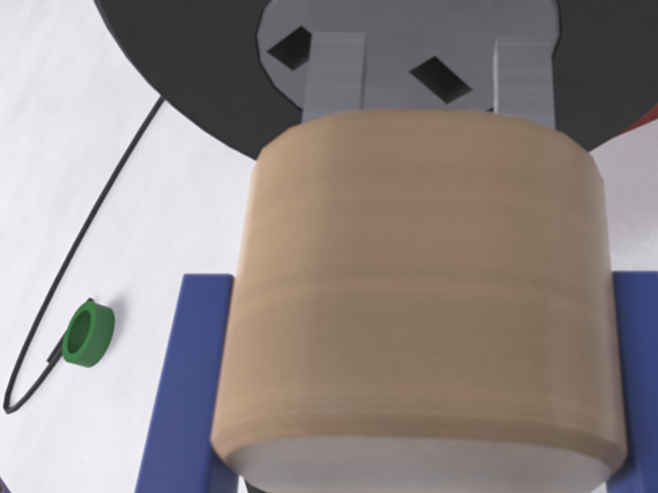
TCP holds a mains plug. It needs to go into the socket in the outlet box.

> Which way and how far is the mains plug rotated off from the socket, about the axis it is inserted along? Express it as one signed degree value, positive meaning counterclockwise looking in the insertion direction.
-39°
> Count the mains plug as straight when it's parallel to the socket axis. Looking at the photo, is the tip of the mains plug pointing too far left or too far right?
It's pointing too far right.
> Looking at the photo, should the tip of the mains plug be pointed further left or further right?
It should be pointed further left.
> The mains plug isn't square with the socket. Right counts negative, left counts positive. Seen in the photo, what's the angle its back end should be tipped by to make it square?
-2°
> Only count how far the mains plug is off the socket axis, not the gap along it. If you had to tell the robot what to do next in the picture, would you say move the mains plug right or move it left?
I'd say move it left.
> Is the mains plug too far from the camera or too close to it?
Too far from the camera, by 3.3 mm.
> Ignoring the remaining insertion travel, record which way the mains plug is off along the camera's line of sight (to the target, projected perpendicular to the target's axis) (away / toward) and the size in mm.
Away, 3.3 mm
